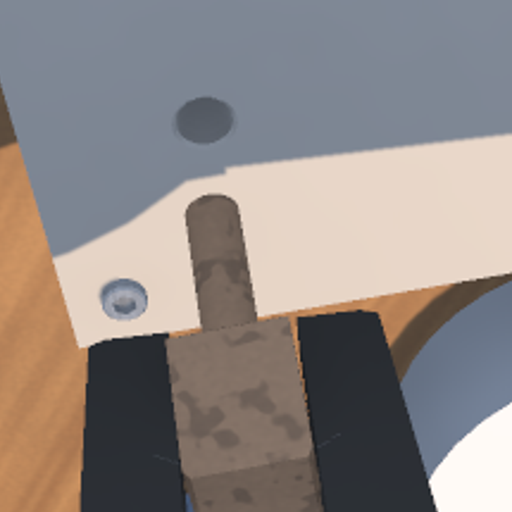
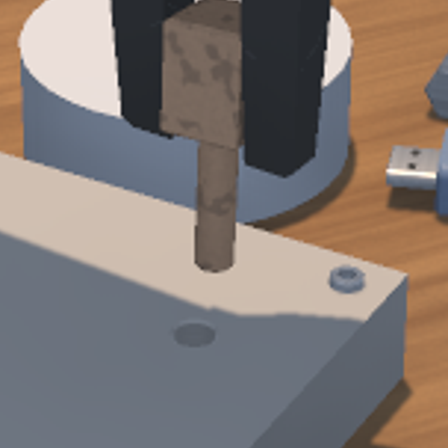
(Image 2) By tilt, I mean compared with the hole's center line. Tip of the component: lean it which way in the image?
Right
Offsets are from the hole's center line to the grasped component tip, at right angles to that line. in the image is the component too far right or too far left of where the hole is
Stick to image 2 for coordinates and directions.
too far right
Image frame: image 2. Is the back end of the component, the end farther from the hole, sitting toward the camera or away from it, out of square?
Away from it
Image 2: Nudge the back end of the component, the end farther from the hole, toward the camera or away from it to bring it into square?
Toward the camera
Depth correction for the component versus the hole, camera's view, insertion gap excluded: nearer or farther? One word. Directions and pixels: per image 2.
nearer
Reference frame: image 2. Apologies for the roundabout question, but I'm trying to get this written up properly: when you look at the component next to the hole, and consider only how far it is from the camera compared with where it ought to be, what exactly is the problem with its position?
It's too far from the camera
